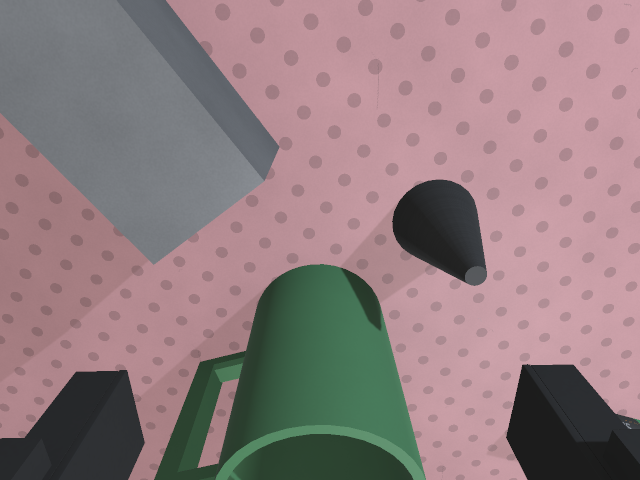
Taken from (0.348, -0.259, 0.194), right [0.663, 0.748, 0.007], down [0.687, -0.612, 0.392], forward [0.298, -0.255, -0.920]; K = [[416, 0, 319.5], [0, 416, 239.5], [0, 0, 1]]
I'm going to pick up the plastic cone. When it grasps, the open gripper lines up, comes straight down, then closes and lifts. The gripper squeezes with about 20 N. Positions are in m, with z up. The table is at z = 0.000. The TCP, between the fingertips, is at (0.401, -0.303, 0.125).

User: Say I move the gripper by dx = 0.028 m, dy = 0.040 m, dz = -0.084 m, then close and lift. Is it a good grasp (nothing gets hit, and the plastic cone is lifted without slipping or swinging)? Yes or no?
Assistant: Yes

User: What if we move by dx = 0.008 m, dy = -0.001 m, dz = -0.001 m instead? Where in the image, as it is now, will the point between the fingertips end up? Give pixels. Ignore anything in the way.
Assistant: (343, 424)

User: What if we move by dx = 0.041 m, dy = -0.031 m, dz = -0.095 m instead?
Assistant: (329, 336)

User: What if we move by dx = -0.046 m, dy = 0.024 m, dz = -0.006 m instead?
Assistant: (257, 169)

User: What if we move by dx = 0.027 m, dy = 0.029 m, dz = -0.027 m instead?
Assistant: (466, 333)

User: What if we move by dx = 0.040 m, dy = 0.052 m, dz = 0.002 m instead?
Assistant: (636, 396)

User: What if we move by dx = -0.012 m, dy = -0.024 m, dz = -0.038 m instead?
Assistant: (238, 328)

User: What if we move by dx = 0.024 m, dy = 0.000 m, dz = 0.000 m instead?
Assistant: (393, 463)
